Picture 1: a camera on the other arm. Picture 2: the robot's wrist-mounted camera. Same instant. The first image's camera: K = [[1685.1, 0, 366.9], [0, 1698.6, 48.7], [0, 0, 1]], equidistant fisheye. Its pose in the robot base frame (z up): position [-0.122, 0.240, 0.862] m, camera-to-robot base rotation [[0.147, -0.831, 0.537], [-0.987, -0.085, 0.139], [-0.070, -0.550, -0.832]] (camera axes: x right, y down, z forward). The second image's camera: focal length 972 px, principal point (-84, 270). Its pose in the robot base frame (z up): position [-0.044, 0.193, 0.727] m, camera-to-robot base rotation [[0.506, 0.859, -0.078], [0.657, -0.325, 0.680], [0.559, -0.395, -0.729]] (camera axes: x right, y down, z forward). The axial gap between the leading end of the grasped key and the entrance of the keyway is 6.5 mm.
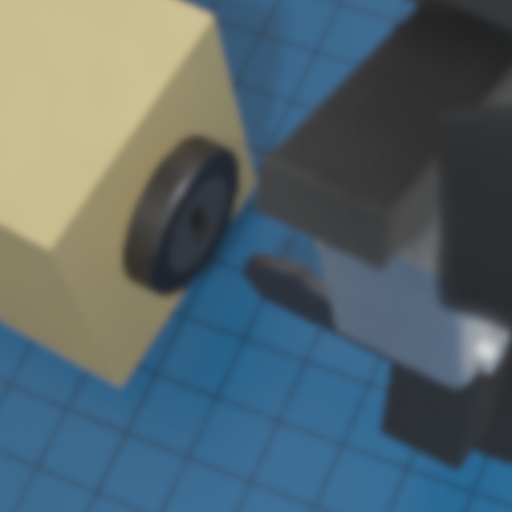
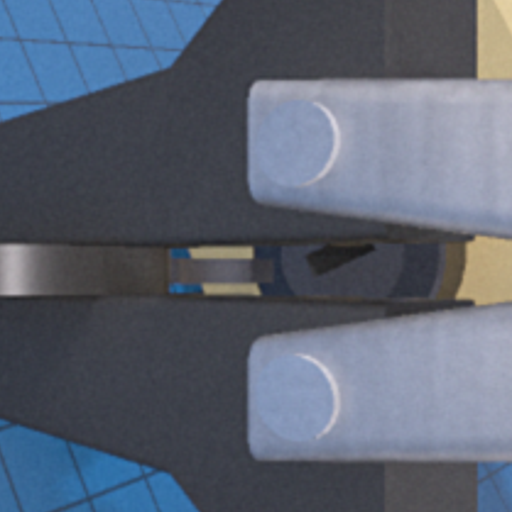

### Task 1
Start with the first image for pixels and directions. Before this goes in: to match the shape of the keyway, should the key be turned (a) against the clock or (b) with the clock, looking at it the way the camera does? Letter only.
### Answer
a

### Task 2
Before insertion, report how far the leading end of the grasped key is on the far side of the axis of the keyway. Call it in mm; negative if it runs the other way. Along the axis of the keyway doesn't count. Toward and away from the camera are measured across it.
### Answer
4.4

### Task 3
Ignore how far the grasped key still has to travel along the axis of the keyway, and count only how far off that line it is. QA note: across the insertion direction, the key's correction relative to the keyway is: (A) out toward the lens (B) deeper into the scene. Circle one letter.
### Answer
A
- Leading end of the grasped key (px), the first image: (248, 263)
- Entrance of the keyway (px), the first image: (198, 224)
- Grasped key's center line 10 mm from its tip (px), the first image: (317, 297)
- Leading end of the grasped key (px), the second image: (263, 271)
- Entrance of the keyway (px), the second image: (339, 253)
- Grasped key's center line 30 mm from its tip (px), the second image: (48, 270)
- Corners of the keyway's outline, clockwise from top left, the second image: (304, 255), (365, 226), (376, 250), (313, 278)
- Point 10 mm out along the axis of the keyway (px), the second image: (282, 251)
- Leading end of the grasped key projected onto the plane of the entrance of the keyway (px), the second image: (299, 271)
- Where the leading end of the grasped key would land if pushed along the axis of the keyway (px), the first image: (204, 241)
